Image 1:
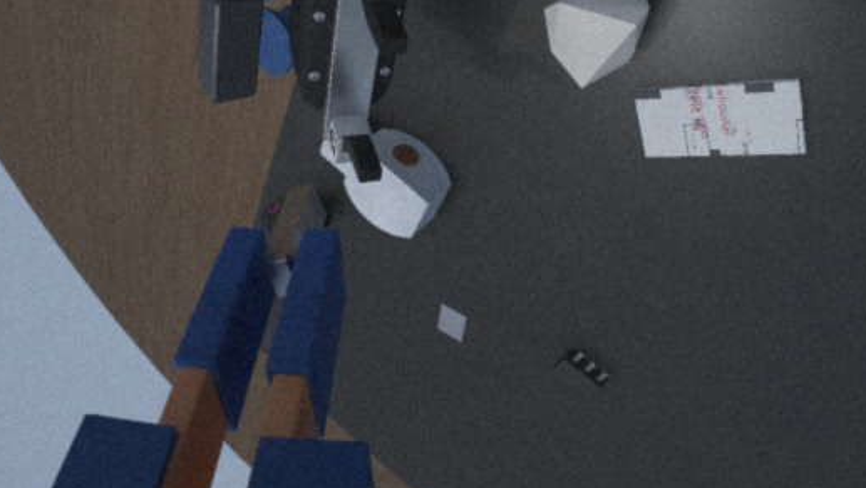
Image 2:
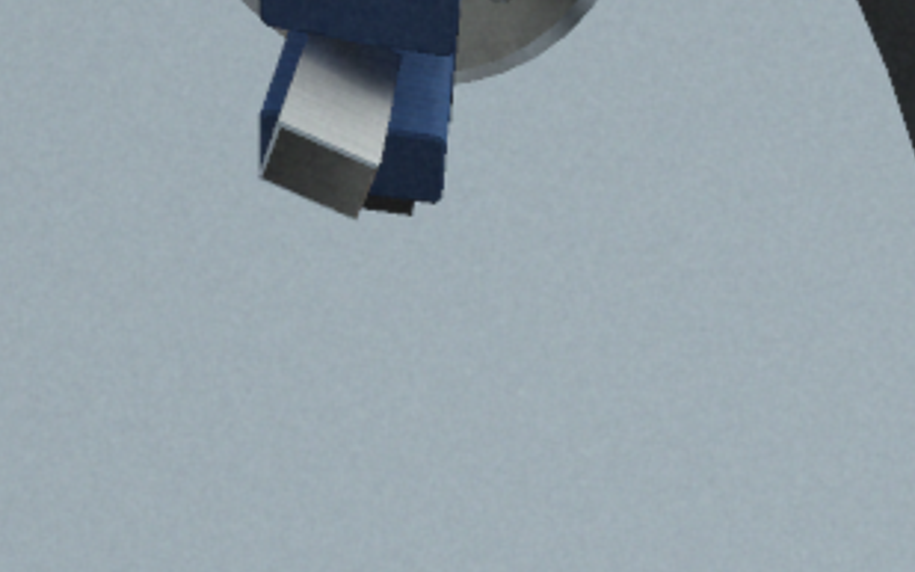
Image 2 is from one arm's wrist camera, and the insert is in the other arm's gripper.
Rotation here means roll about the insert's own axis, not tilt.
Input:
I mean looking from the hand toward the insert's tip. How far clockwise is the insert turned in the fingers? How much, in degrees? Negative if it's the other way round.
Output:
-17
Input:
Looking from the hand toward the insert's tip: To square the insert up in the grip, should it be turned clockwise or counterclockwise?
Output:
clockwise
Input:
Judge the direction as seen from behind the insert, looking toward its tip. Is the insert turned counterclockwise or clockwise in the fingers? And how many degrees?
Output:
counterclockwise, 17°
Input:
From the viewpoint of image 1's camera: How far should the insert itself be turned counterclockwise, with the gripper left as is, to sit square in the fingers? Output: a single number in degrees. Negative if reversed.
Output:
-17
